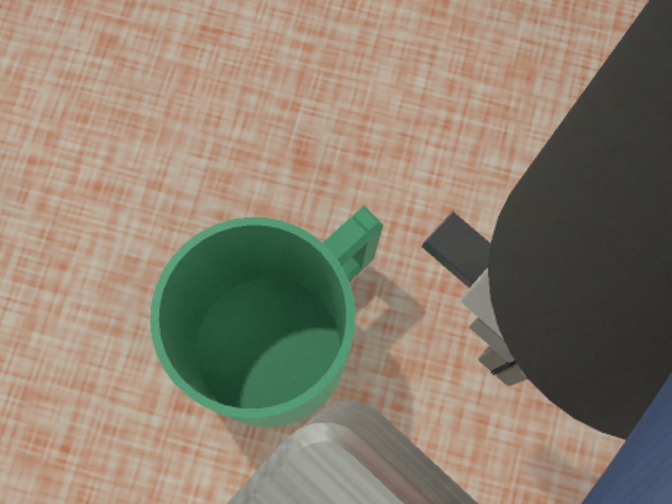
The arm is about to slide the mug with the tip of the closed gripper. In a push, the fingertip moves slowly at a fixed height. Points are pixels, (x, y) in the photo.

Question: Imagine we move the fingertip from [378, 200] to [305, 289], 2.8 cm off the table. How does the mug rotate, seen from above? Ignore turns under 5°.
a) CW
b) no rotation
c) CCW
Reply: b
